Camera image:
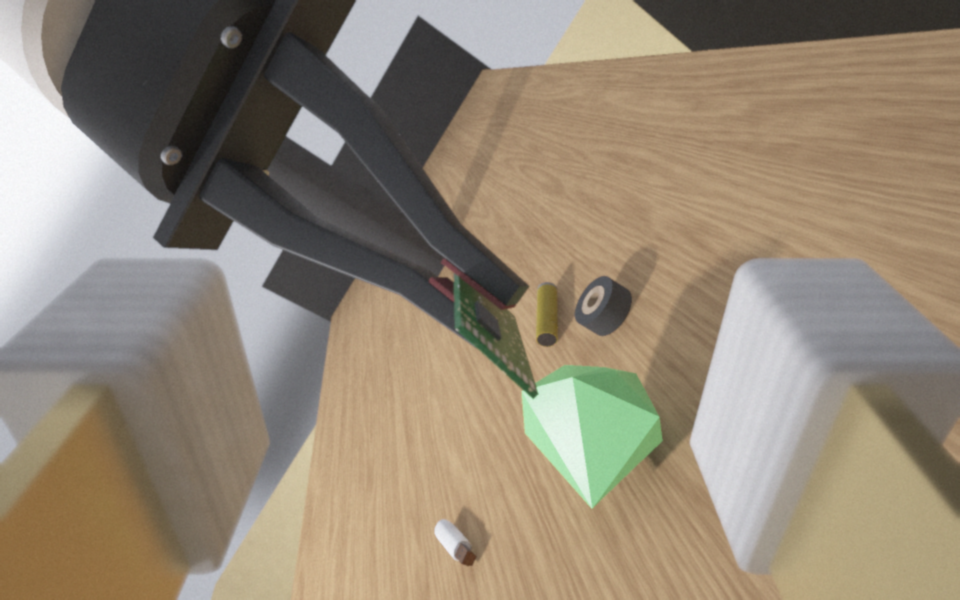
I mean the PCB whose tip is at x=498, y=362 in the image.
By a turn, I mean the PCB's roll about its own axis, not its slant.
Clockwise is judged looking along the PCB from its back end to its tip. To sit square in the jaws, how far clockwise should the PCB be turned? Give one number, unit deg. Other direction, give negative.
+11.4
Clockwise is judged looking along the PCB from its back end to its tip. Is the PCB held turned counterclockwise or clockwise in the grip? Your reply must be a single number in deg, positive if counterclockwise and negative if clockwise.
+11.4
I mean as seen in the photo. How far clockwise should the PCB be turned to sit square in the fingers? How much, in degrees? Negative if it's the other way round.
-11.4
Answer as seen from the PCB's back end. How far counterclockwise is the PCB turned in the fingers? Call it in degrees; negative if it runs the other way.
+11.4
